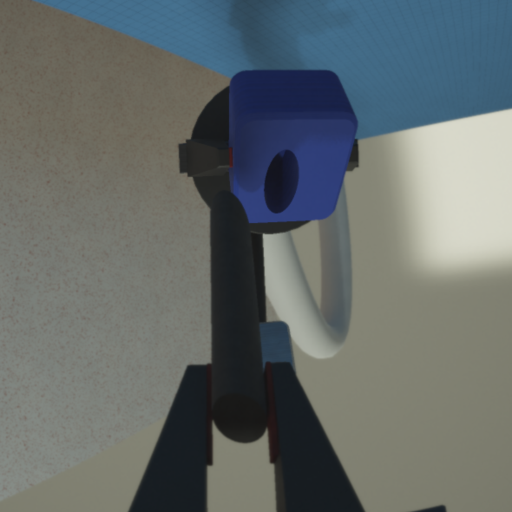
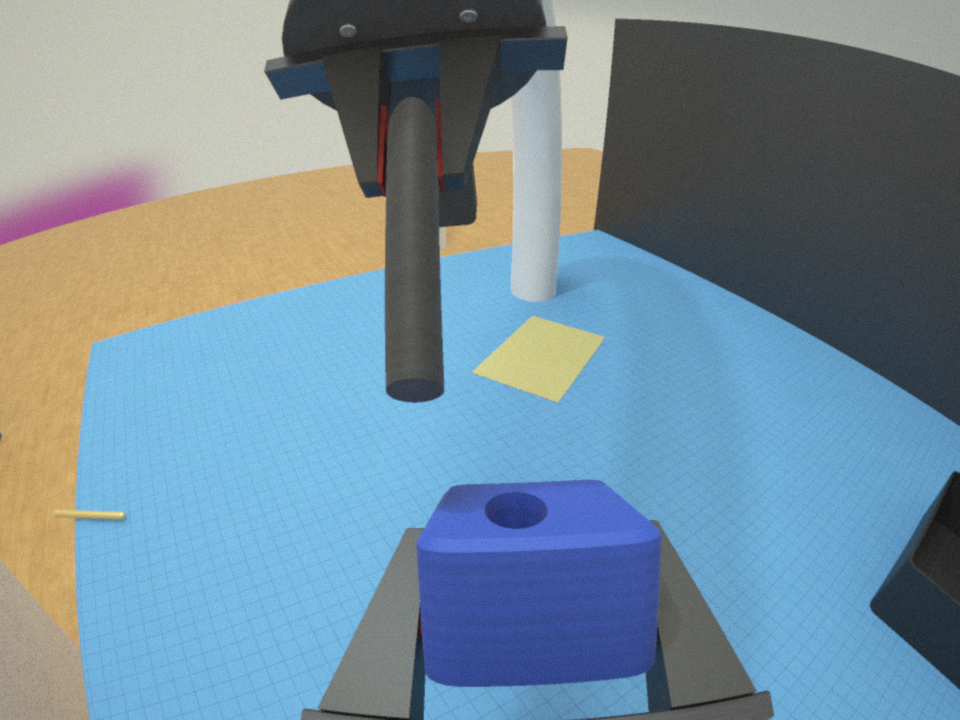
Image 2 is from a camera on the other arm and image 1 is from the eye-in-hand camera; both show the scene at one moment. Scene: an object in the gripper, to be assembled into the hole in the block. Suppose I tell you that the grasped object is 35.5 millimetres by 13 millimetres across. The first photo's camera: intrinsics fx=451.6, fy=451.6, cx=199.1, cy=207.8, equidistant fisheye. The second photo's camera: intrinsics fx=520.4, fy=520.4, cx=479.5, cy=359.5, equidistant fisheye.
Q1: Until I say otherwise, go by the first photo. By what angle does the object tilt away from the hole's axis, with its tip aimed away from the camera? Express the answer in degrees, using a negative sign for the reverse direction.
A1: 8
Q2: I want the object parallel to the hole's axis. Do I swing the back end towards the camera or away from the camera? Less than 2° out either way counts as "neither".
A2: away
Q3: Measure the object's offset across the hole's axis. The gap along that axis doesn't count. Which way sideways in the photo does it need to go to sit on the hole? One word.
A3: right
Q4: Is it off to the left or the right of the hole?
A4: left
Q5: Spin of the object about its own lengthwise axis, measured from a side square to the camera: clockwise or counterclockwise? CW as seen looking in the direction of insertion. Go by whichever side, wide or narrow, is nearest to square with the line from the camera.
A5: counterclockwise
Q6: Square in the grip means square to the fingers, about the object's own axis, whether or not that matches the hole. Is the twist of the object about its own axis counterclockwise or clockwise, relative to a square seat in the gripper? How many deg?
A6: 8° counterclockwise
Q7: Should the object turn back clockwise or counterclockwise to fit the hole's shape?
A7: clockwise
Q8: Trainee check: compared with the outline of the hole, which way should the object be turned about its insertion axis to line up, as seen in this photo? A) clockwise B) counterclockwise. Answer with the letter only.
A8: A
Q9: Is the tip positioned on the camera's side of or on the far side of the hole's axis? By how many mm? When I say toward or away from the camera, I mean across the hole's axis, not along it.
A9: 8.4 mm to the camera's side
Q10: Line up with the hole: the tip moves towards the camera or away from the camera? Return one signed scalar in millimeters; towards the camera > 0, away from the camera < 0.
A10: -8.4
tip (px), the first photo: [230, 230]
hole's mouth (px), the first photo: [281, 183]
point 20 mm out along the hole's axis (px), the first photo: [289, 224]
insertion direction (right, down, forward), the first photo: [-0.02, -0.76, 0.64]
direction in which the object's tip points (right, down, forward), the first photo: [0.01, -0.67, 0.74]
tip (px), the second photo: [415, 392]
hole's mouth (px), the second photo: [515, 507]
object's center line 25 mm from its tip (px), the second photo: [412, 285]
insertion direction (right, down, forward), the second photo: [0.03, 1.00, -0.07]
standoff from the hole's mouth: 25.2 mm
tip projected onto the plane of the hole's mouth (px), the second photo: [419, 504]
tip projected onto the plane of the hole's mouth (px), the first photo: [226, 176]
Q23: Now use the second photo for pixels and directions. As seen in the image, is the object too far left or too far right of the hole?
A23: Too far left
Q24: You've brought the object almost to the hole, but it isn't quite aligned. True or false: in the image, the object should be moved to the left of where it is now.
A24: False
